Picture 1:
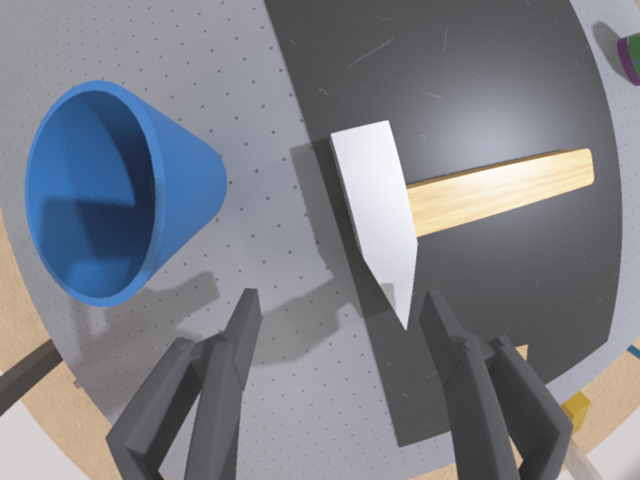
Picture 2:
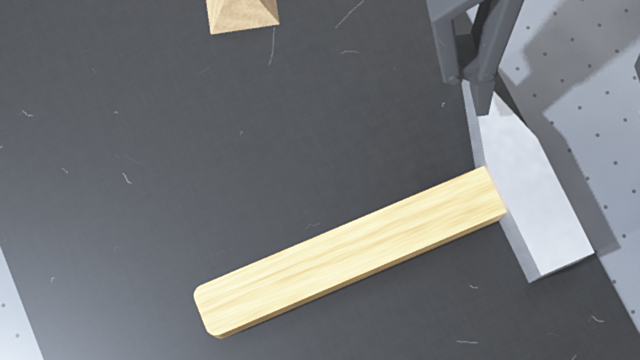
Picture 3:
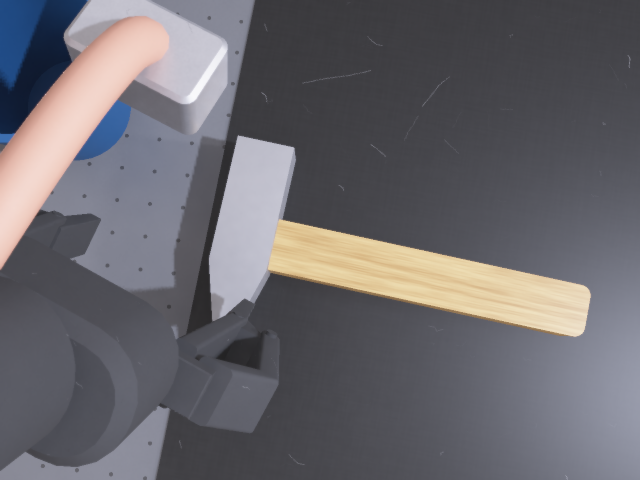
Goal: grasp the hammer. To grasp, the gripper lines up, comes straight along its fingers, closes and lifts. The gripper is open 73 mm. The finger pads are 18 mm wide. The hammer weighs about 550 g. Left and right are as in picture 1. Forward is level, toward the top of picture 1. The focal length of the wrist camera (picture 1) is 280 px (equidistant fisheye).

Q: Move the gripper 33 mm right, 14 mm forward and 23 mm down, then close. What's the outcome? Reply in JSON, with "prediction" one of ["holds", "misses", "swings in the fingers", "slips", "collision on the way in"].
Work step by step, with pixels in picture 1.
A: Open fingertips: [333, 258] and [466, 259]
Their height above the table: 23 mm
Way in: clear.
The fingers overlap it by 7 mm from their tips.
Width at the pads: 28 mm
Once gripped, the pads press on it about 10° from head-on.
Weight: about 550 g
Center of mass: [391, 209]
The pads can hold that.
Answer: {"prediction": "holds"}

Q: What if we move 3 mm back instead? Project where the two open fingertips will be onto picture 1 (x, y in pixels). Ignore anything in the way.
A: [260, 310] and [421, 311]
